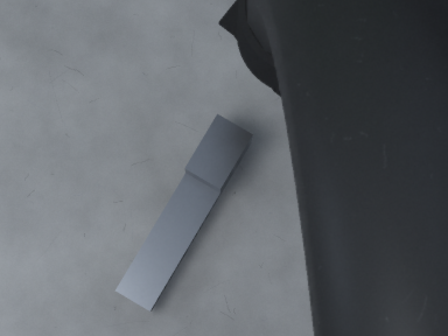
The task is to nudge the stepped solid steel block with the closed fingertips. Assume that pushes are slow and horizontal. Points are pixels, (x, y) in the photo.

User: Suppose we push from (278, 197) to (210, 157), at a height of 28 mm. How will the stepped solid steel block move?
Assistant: It slides, and turns counterclockwise by about 20° (seen from above).
